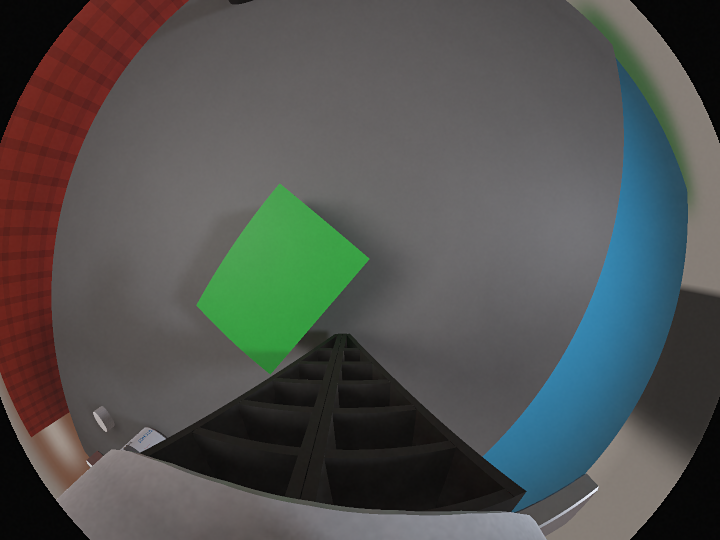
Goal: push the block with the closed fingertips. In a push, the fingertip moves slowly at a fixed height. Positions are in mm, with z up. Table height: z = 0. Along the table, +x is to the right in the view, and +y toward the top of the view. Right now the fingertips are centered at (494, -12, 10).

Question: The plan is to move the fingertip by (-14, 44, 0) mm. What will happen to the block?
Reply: It slides, and turns counterclockwise by about 30° (seen from above).

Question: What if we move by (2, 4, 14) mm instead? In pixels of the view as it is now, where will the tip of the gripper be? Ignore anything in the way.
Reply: (345, 347)

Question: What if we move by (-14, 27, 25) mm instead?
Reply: (306, 308)

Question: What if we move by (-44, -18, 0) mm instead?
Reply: (271, 368)

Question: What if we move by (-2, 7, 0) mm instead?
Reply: (339, 332)
